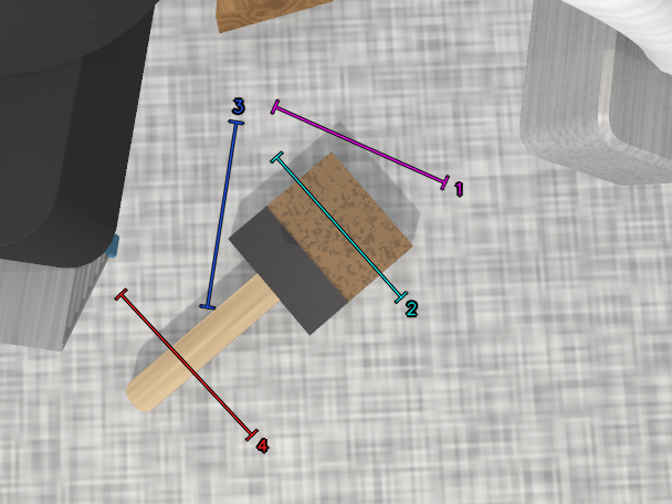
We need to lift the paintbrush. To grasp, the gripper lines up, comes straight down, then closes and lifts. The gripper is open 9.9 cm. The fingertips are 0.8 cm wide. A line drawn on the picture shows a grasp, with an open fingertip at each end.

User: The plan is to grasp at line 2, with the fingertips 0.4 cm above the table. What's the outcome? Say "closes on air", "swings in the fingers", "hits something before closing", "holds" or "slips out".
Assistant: holds
